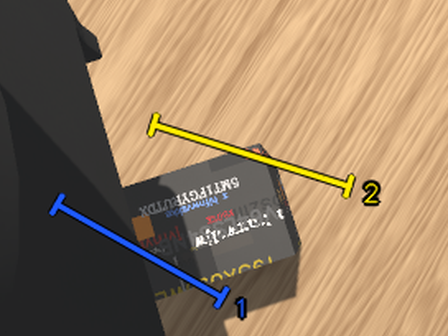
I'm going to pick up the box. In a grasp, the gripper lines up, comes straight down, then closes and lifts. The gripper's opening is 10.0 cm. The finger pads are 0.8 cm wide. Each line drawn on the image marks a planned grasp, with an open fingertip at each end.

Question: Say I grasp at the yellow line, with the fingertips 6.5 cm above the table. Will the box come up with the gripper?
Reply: No
